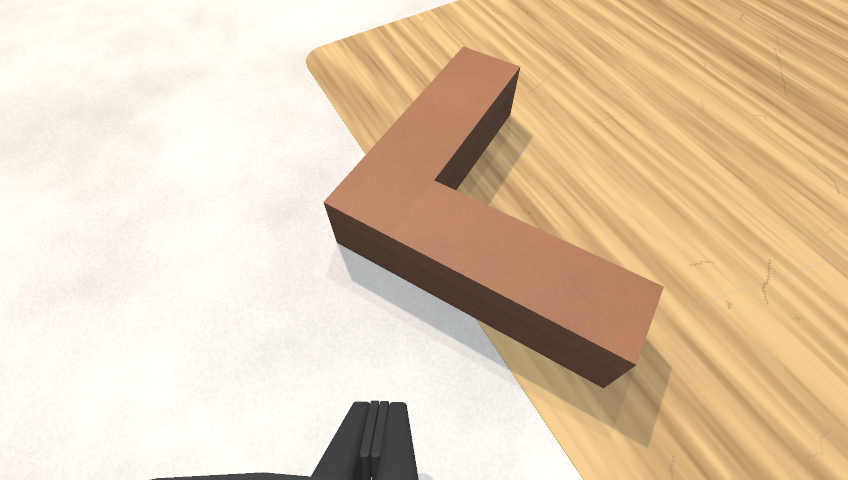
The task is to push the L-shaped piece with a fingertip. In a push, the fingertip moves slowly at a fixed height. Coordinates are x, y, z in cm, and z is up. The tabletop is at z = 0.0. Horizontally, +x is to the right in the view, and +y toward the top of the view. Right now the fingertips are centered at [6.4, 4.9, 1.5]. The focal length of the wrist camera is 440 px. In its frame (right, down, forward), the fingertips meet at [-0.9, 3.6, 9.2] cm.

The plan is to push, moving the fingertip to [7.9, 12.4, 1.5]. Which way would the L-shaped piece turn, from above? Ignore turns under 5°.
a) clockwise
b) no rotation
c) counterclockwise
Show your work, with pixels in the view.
The push goes from [380, 412] to [445, 149].
In the view, it goes mostly up.
The center of mass is at [465, 202]. Projected to the push's height, it's at [466, 191].
The push's line passes left of the center of mass.
Pushing up, left of the center of mass, turns it clockwise.
Answer: a
